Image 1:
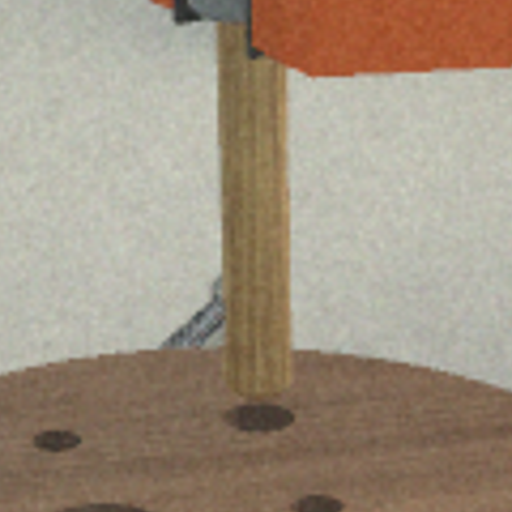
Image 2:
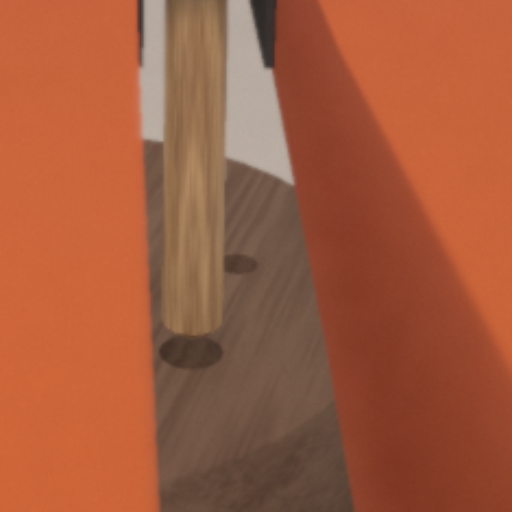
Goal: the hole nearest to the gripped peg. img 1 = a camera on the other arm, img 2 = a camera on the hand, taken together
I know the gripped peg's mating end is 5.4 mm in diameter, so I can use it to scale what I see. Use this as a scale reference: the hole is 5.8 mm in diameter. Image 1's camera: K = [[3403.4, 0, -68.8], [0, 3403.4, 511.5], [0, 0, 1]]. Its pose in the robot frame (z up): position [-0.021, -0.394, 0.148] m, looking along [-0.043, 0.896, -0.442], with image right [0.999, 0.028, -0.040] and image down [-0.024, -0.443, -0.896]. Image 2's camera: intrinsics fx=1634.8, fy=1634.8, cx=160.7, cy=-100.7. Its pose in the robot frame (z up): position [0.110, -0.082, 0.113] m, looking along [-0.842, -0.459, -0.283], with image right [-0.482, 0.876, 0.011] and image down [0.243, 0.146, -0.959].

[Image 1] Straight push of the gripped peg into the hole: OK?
Yes. It's lined up and straight, so push it straight in.
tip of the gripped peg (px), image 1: [258, 390]
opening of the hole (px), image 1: [259, 417]
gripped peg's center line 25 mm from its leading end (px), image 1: [252, 98]
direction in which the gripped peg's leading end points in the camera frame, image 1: [0.06, 0.89, 0.46]
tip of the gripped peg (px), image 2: [192, 327]
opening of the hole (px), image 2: [191, 351]
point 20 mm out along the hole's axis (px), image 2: [194, 149]
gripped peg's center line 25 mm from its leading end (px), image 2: [195, 67]
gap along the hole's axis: 2.4 mm
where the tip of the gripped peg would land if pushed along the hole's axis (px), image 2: [191, 351]
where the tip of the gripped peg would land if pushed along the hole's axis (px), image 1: [258, 417]
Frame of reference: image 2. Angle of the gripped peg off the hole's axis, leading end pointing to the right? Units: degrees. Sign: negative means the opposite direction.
+0.3
